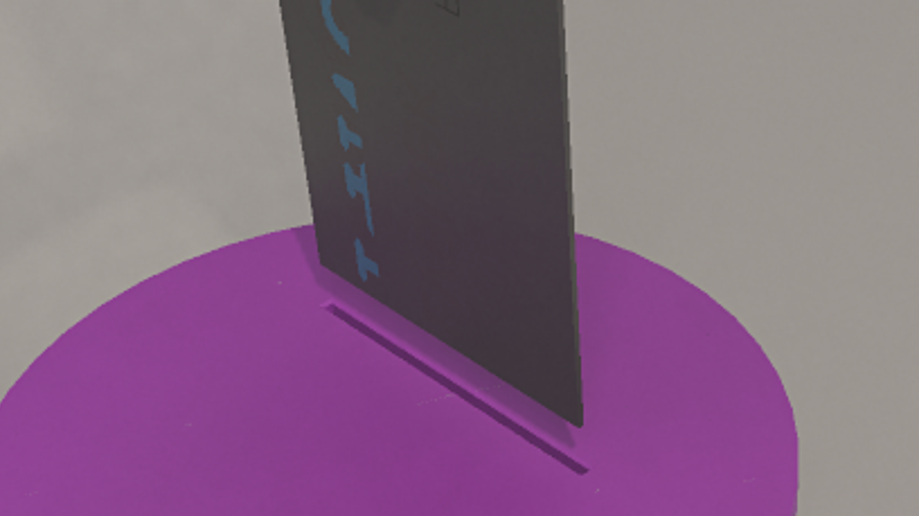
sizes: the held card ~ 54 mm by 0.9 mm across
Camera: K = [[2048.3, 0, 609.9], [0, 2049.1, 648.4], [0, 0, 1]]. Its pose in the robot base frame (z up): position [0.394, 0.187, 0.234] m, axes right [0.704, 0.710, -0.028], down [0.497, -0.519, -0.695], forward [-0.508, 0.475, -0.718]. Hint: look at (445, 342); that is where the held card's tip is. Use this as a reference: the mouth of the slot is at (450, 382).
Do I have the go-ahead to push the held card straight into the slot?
Yes. It's lined up and straight, so push it straight in.
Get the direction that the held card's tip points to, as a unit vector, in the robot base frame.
[0.00, 0.00, -1.00]
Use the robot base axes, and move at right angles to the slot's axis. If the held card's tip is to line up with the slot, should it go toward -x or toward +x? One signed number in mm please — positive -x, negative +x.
0
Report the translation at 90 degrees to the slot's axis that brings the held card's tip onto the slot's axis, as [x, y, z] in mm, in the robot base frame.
[0.0, 0.0, 0.0]
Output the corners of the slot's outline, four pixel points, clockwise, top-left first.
(326, 307), (334, 302), (585, 464), (576, 470)
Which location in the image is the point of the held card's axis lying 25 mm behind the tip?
(429, 187)
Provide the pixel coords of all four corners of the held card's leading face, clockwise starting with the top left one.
(326, 269), (331, 266), (576, 421), (571, 425)
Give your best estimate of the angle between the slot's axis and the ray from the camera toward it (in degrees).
51.8°
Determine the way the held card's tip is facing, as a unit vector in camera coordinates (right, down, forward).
[0.03, 0.70, 0.72]
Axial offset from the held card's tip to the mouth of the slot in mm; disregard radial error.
7 mm
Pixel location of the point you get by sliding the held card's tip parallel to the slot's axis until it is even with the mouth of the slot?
(450, 382)
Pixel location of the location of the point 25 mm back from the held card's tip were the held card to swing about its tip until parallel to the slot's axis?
(429, 187)
